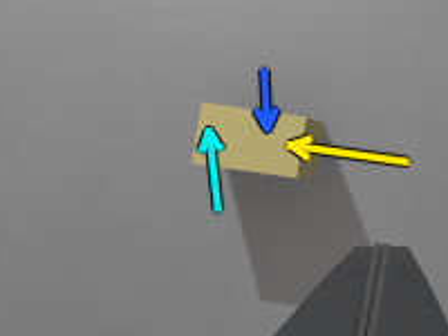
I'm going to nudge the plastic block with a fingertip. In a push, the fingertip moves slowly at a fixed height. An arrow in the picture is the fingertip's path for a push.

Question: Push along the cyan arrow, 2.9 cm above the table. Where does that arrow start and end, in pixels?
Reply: From [217, 209] to [209, 130]

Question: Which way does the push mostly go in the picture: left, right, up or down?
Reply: up

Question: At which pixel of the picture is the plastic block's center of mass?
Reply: [262, 141]

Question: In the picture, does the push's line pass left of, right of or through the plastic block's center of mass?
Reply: Left of it

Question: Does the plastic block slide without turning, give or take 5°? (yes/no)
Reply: no
